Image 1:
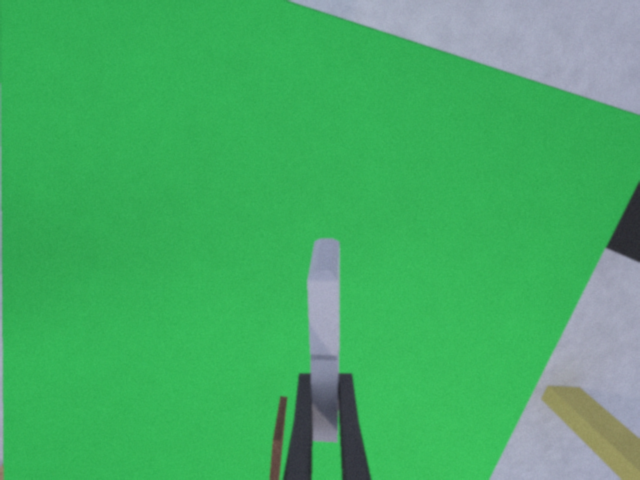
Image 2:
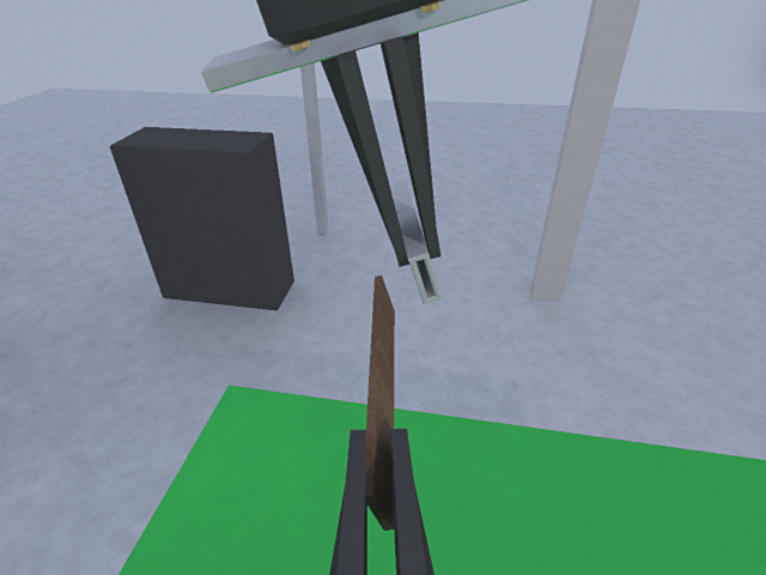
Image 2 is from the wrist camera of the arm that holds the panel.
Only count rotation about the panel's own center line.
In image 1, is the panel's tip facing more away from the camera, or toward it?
Toward
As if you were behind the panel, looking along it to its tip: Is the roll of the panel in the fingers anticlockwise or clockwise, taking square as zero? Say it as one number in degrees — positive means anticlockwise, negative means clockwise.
+15
